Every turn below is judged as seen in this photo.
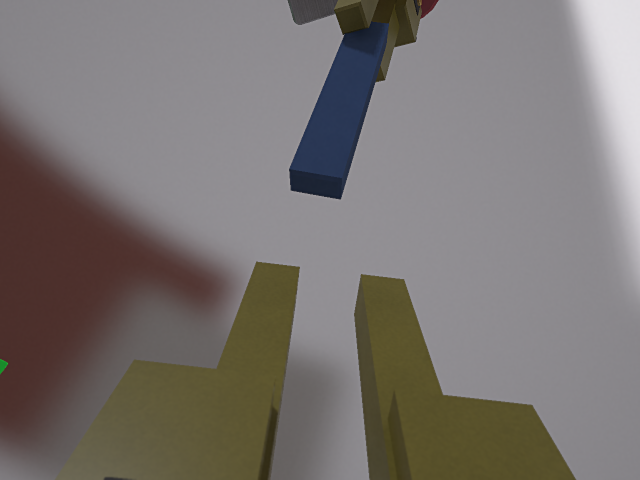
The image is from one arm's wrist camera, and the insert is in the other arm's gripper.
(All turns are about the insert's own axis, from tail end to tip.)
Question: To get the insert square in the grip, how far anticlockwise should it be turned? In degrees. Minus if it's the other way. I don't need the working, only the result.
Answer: 22
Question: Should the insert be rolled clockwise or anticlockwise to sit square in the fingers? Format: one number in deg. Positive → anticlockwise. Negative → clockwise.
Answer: 22
